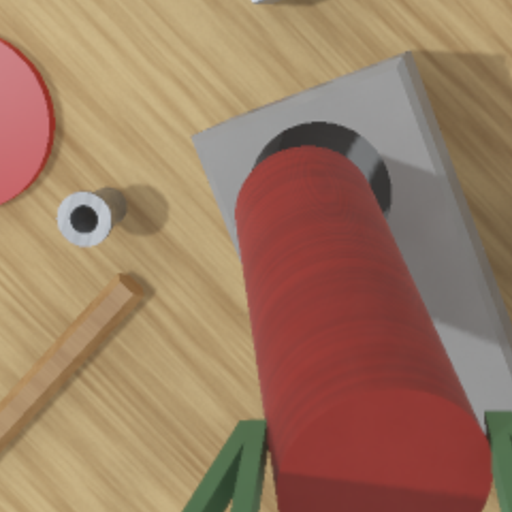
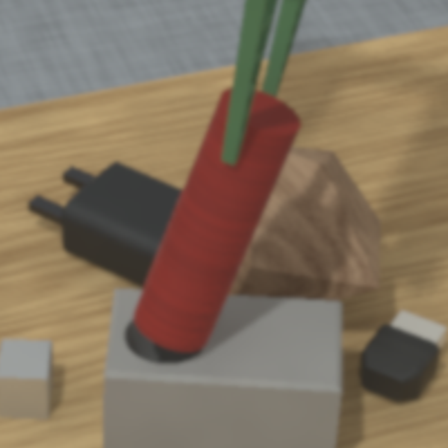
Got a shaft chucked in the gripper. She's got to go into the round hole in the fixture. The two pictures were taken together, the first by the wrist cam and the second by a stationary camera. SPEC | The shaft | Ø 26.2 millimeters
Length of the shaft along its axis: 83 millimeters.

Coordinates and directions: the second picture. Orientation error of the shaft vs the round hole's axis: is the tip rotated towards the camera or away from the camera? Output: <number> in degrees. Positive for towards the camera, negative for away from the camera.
8
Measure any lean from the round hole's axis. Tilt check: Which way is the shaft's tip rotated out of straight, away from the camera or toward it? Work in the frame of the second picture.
The tip is rotated 8° toward the camera.
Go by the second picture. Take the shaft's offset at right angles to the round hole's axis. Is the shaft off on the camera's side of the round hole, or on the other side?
the camera's side
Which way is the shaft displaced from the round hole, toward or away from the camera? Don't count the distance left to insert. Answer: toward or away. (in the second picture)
toward
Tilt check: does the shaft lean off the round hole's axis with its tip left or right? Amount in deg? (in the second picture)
Left, 17°
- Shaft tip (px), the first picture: [305, 212]
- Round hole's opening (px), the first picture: [319, 193]
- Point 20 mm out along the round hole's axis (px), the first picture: [305, 211]
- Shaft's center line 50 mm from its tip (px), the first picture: [344, 345]
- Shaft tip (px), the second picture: [171, 326]
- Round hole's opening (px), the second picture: [166, 335]
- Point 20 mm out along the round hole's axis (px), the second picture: [167, 289]
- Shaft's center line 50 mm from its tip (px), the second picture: [223, 200]
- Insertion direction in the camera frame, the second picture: [-0.01, 0.74, 0.67]
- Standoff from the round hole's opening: 6.7 mm
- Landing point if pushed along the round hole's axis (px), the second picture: [170, 341]
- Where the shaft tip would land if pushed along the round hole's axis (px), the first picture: [309, 206]
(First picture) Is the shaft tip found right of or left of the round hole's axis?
Left
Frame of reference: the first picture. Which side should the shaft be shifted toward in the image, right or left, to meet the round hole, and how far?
Right, 2.0 mm
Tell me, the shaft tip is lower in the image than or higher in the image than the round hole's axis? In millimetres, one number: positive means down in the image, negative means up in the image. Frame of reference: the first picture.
2.5
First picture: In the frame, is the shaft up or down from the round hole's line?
It's down from the line in the frame.
